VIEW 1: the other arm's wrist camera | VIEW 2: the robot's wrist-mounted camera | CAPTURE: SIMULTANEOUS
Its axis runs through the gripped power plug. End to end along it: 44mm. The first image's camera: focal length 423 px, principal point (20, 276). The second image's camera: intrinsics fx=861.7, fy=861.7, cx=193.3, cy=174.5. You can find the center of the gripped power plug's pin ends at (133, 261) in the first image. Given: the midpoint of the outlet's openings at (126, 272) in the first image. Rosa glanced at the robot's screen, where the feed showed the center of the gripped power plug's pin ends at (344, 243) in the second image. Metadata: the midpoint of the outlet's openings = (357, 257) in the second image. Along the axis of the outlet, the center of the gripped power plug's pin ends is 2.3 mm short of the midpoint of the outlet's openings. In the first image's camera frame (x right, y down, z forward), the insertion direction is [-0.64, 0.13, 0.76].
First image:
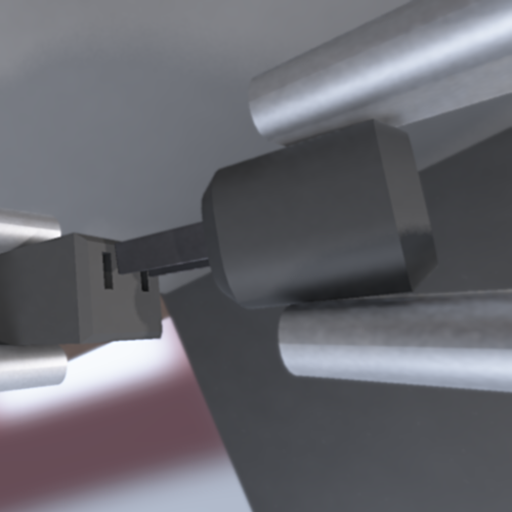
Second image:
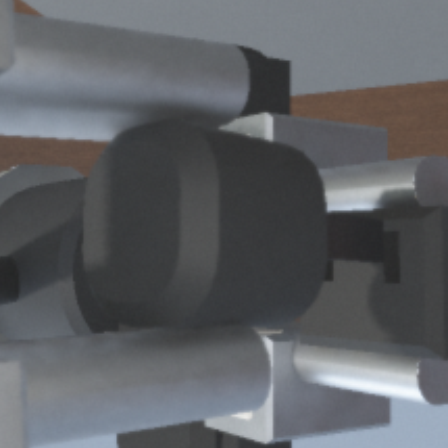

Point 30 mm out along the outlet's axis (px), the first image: (283, 246)
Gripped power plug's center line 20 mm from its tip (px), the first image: (235, 240)
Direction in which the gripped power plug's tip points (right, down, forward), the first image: [-0.72, 0.16, 0.68]
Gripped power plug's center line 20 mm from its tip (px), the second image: (261, 235)
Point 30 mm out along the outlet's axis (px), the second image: (210, 255)
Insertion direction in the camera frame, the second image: [0.77, 0.07, 0.64]
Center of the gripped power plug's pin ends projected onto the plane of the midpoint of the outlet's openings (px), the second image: (354, 243)
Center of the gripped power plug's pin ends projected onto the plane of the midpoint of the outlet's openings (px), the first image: (124, 263)
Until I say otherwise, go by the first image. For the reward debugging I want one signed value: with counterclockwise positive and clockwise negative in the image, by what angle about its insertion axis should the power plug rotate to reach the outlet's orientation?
-2°
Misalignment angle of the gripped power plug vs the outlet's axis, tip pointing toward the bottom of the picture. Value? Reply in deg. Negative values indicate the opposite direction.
1
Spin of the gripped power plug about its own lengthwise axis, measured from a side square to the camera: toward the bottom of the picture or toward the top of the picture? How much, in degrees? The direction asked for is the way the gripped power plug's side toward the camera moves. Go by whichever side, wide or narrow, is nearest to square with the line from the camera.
9° up
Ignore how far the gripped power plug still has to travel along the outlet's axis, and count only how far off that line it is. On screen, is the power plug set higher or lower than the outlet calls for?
higher
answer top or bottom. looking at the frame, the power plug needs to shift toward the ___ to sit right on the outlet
bottom
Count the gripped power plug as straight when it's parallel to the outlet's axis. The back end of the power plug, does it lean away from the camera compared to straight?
Yes
